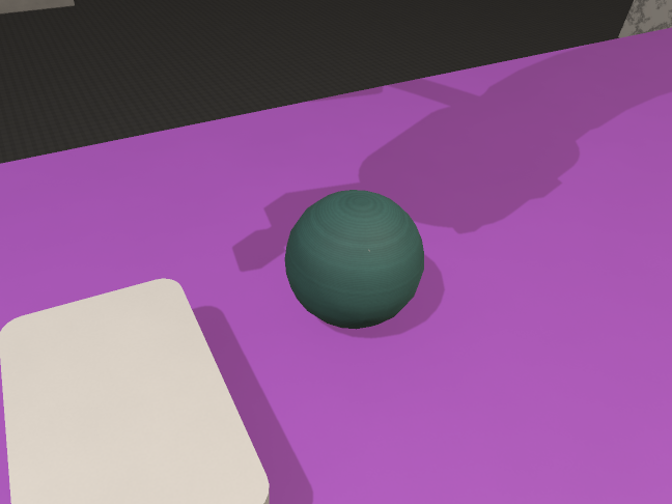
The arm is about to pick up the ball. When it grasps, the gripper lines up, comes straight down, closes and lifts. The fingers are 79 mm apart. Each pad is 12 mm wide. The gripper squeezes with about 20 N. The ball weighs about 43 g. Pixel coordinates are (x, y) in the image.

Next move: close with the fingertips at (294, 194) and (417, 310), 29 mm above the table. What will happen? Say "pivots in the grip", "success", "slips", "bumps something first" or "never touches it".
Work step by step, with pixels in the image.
Way in: clear.
The fingers overlap it by 22 mm from their tips.
Width at the pads: 50 mm
Once gripped, the pads press on it about 10° from head-on.
Weight: about 43 g
Center of mass: (353, 259), 0 mm horizontally from the middle of where it's gripped
The pads can hold that.
Answer: success
